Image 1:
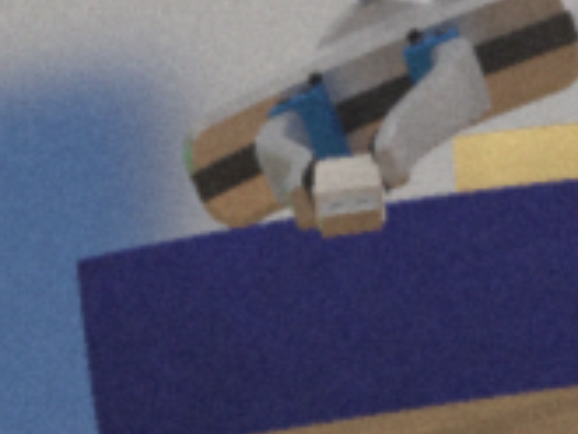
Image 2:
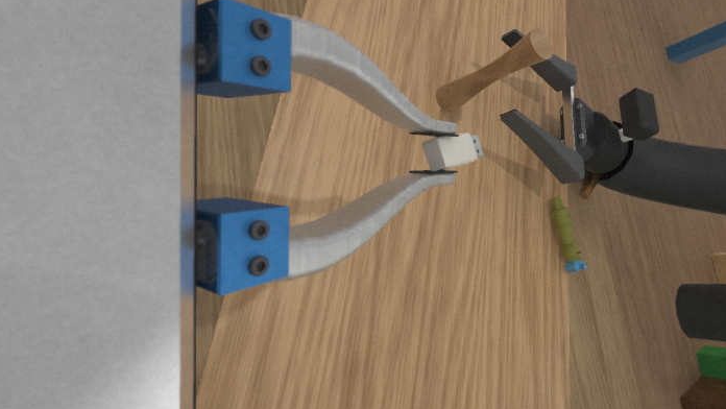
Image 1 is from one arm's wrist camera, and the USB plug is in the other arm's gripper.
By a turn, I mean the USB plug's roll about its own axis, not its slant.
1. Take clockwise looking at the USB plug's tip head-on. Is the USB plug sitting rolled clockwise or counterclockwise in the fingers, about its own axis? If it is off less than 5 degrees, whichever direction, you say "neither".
clockwise
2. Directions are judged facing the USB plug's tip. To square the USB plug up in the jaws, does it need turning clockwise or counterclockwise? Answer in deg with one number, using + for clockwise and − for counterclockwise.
-18
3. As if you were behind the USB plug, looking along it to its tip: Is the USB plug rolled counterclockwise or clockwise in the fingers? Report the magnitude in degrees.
counterclockwise, 18 degrees
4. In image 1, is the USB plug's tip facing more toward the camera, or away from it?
toward
